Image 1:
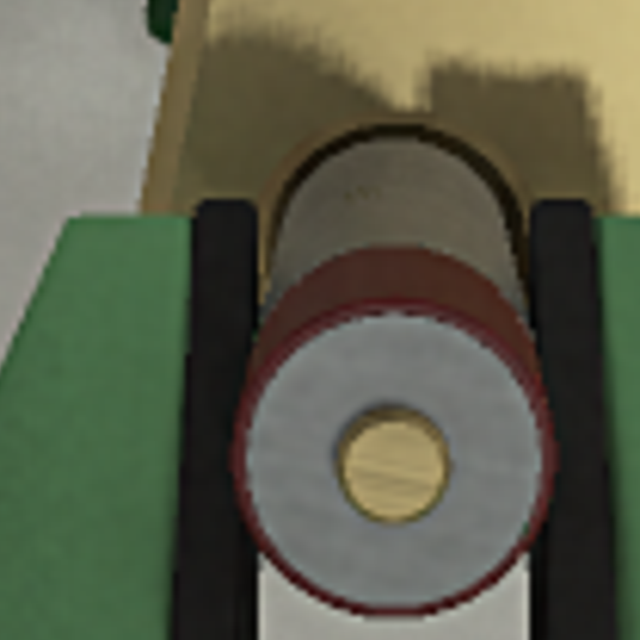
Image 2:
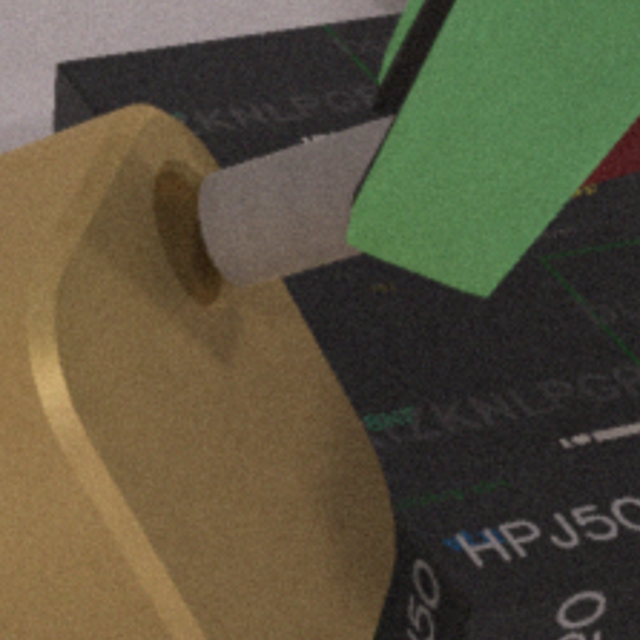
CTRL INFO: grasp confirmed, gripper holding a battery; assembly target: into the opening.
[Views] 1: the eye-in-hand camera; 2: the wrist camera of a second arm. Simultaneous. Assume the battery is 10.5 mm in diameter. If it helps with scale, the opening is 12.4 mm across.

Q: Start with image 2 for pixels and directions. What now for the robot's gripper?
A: Swing the battery's rear end 2° farther from the camera, pivoting on its tip. Then slide it straight in.
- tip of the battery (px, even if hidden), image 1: (393, 253)
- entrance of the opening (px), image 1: (396, 259)
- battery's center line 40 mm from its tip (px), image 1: (393, 435)
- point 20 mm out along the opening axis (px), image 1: (373, 336)
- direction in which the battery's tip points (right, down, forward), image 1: [0.00, -0.09, 1.00]
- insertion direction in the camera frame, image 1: [0.05, -0.09, 0.99]
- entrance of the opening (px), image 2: (195, 234)
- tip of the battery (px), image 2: (226, 231)
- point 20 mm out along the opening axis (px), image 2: (394, 165)
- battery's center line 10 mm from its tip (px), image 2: (324, 200)
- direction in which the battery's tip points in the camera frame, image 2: [-0.84, 0.31, 0.44]
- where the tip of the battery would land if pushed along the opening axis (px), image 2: (199, 240)
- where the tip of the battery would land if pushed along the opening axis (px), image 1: (396, 243)
